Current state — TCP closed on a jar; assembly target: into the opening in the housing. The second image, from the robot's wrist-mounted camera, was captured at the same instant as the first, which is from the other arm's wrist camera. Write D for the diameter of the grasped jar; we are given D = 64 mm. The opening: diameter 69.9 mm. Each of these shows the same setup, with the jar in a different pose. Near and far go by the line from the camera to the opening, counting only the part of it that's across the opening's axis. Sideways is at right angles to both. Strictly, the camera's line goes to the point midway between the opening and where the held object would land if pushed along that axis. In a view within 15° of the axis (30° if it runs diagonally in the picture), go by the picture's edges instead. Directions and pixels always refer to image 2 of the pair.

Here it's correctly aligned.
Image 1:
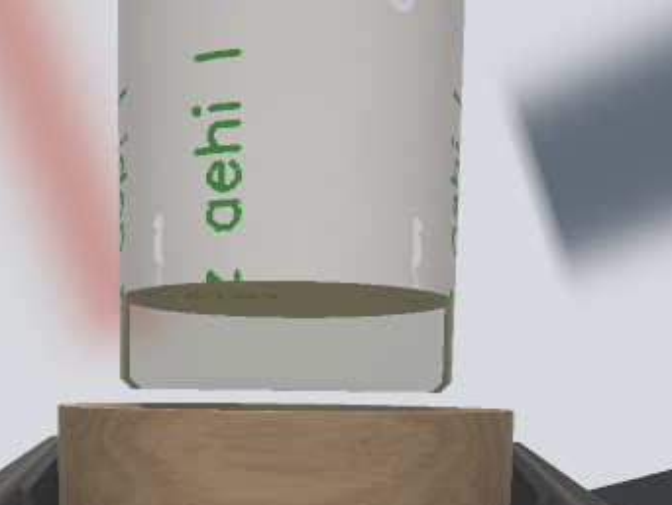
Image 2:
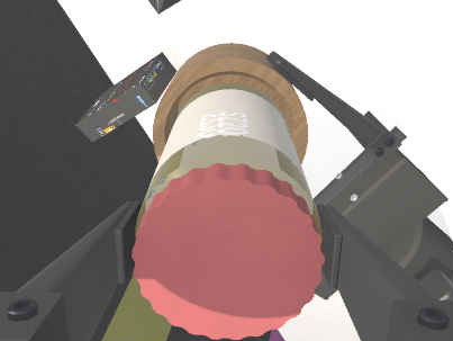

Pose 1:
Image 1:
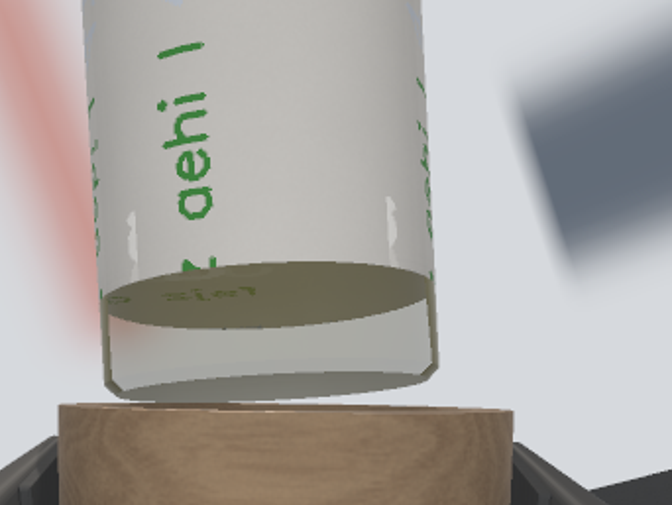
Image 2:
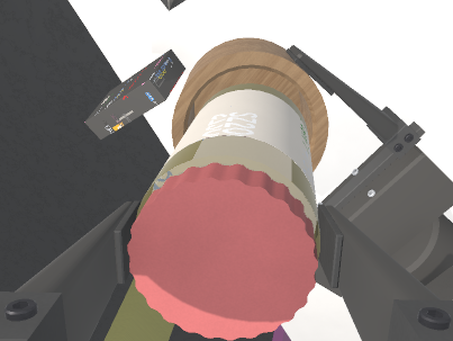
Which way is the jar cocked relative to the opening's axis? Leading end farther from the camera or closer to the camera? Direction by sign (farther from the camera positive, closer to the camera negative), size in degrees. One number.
1

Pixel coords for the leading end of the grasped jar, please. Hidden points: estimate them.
x=249, y=141

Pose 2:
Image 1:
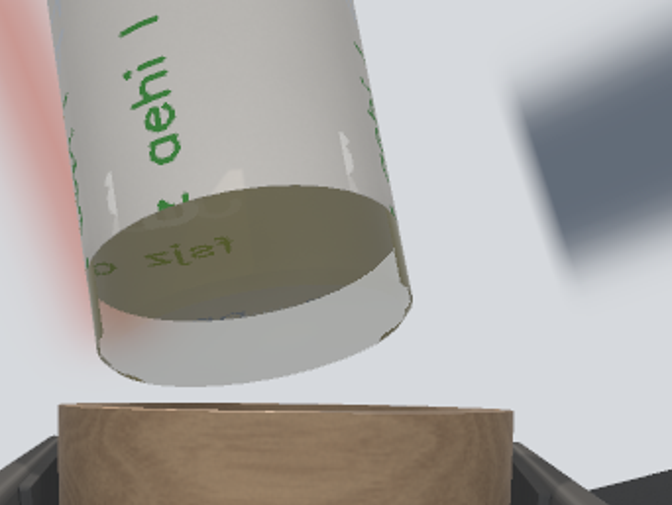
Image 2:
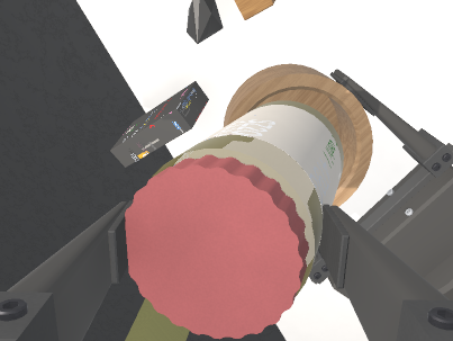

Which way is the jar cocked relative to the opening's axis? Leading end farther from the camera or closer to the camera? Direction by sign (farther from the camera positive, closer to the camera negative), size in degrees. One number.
8

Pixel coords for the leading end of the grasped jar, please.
x=284, y=159
